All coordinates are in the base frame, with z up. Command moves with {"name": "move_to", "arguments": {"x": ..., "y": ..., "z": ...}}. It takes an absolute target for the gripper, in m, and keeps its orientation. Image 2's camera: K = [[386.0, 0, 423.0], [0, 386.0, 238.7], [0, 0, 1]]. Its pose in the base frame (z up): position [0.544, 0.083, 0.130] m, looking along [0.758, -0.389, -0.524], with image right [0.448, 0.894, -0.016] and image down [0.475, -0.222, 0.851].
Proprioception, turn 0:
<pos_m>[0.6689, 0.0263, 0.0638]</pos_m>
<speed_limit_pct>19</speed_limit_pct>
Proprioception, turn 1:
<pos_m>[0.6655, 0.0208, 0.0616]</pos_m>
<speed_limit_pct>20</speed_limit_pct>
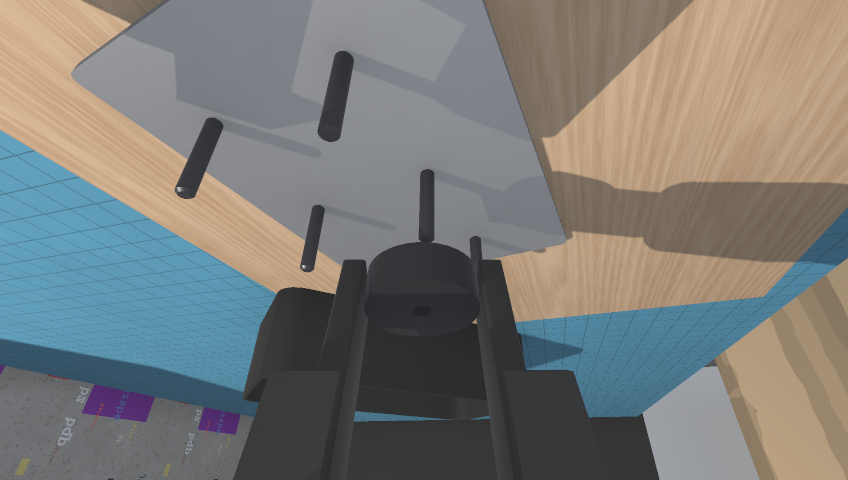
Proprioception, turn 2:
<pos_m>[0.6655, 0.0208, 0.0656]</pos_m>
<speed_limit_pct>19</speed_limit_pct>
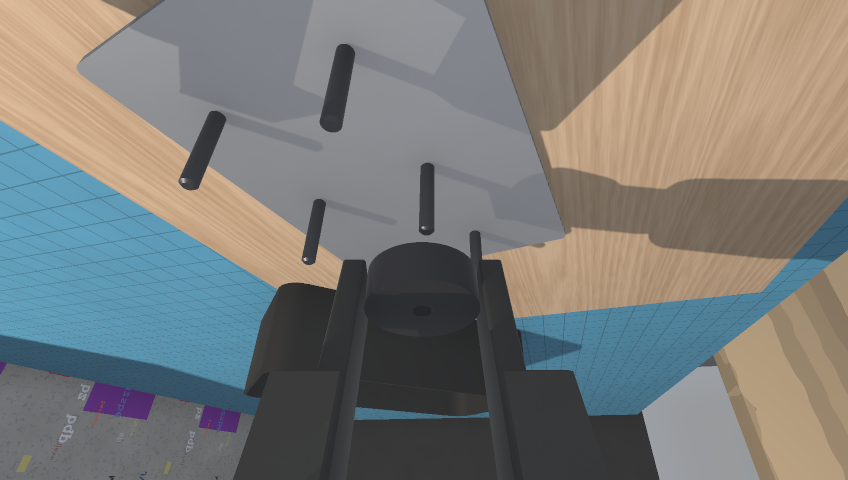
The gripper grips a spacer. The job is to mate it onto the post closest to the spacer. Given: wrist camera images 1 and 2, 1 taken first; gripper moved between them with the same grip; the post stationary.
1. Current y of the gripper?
0.0208
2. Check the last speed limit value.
19%
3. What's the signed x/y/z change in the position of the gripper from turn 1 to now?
[0.0000, 0.0000, 0.0040]
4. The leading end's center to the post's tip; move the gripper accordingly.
{"name": "move_to", "arguments": {"x": 0.6686, "y": 0.0208, "z": 0.0443}}
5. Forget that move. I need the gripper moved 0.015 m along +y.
{"name": "move_to", "arguments": {"x": 0.6655, "y": 0.0358, "z": 0.0656}}
